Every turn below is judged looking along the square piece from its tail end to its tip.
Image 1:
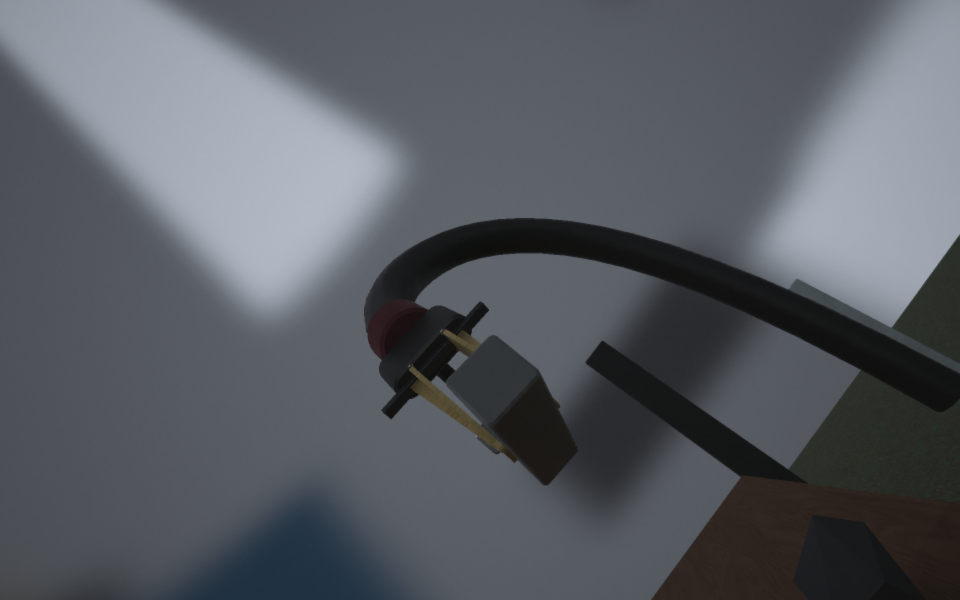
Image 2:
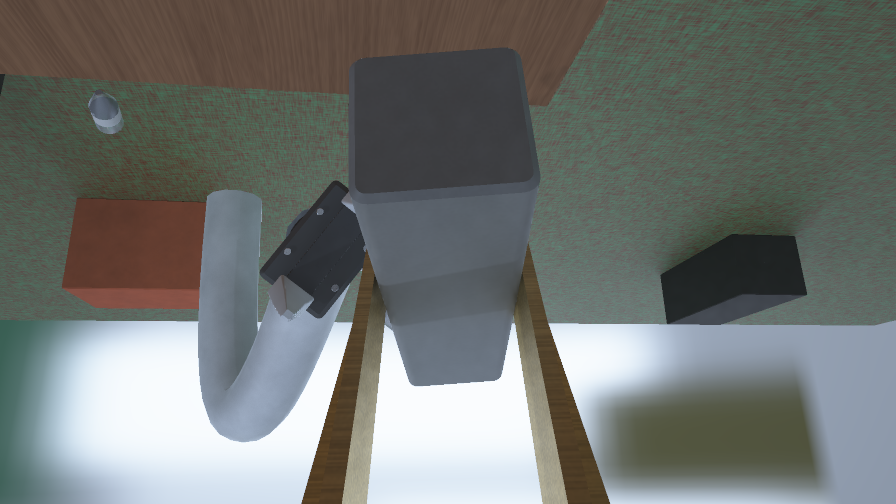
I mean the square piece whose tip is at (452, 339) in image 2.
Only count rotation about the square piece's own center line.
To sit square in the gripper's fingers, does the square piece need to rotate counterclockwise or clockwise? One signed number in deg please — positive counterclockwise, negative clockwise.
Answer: -3
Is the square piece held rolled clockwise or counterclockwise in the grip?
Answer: Counterclockwise
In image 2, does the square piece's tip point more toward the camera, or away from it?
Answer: Away
